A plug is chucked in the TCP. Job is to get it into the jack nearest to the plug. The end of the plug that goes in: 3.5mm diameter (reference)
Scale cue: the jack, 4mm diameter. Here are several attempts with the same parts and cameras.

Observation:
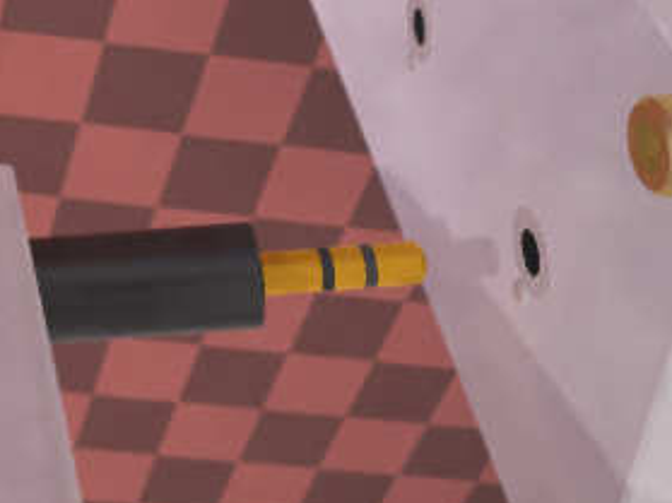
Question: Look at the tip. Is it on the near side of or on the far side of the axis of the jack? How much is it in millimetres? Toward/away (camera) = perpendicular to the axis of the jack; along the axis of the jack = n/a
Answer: Far side, 0.1 mm
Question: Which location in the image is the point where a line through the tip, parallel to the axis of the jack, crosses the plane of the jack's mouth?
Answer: [530, 254]

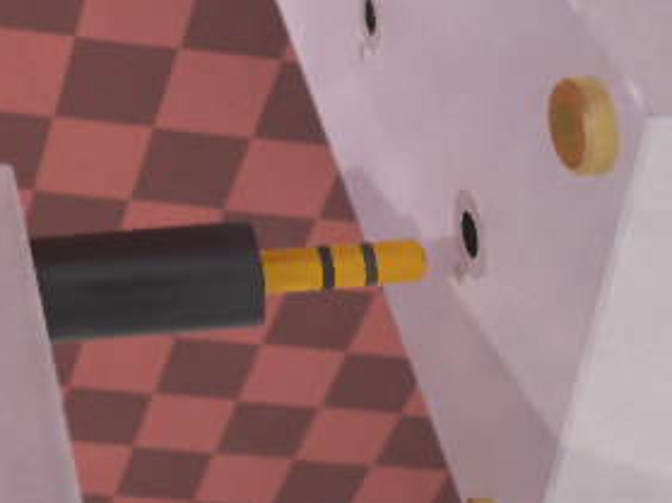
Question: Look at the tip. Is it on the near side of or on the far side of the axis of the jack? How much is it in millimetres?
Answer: Near side, 2.1 mm
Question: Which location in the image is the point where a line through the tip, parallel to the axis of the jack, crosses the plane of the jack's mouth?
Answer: [481, 254]

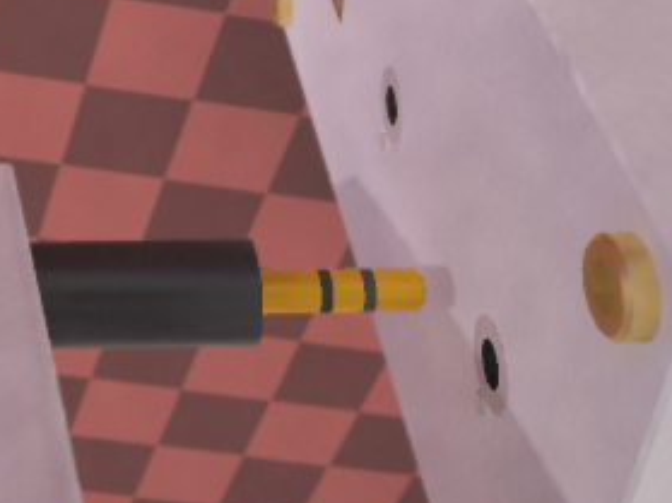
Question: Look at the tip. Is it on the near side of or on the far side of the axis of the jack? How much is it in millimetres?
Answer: Far side, 4.5 mm
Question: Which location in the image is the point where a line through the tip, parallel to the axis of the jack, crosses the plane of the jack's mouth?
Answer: [462, 287]

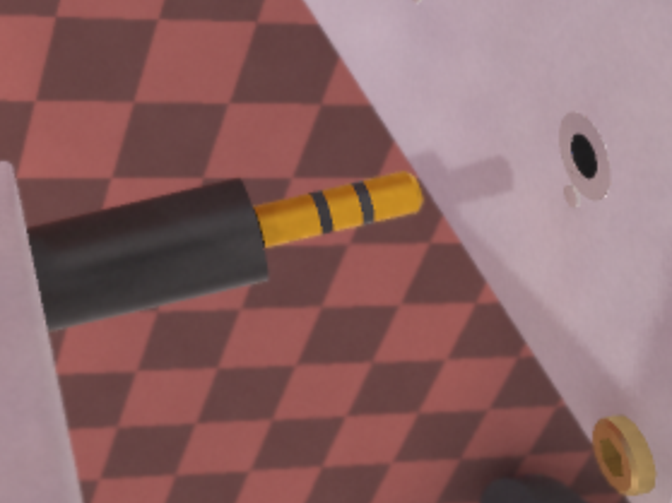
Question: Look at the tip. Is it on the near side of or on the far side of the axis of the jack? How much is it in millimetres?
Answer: Near side, 1.7 mm
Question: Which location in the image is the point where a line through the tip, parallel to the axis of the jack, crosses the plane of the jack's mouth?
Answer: [594, 155]

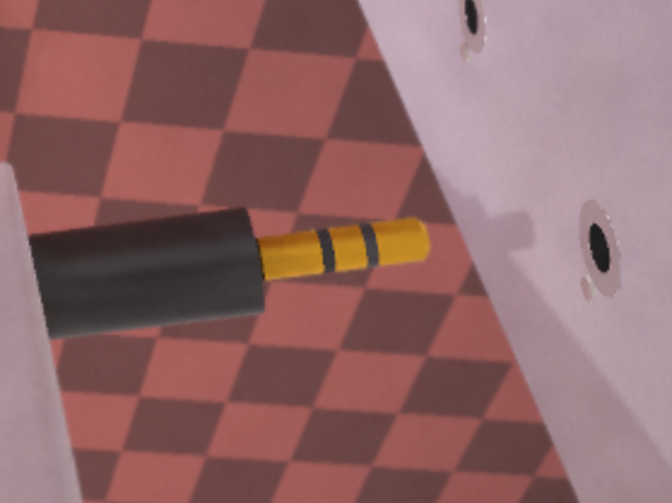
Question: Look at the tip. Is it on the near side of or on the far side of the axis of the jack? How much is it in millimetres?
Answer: Far side, 2.0 mm
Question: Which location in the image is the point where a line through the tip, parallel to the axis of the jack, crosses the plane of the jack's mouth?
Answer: [584, 222]

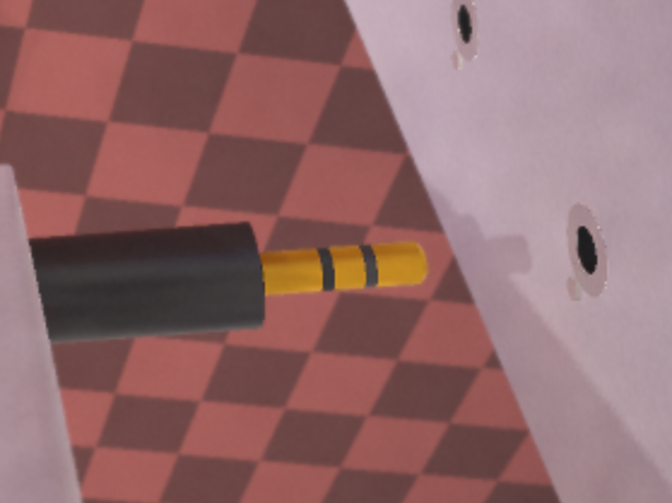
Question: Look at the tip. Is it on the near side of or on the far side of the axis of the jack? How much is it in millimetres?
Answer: 0.0 mm
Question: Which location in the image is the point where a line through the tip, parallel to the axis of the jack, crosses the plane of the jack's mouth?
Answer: [586, 249]

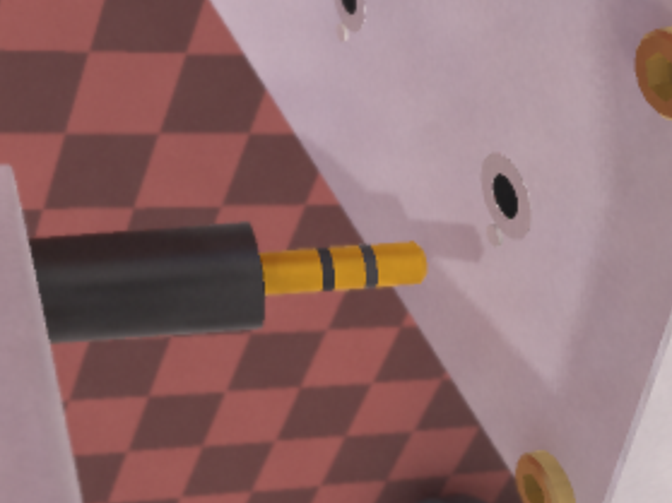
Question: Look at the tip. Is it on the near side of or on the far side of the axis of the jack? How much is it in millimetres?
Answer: Near side, 3.1 mm
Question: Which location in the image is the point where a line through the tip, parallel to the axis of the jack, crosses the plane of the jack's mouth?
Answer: [537, 236]

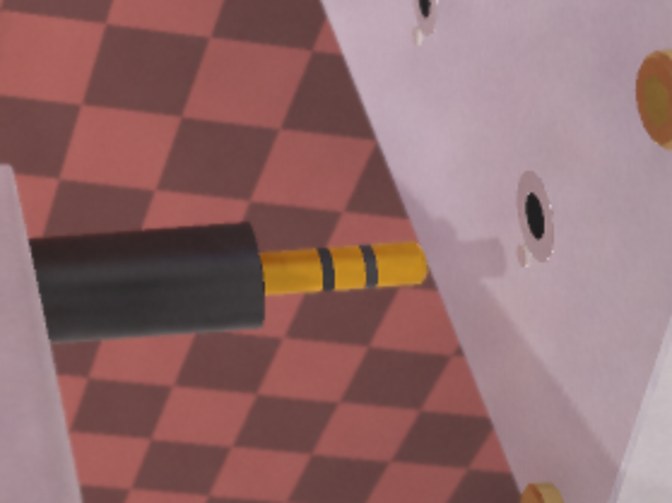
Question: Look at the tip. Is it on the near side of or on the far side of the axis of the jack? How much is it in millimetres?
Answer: Near side, 0.9 mm
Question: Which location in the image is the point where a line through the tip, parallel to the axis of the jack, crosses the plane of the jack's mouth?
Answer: [545, 253]
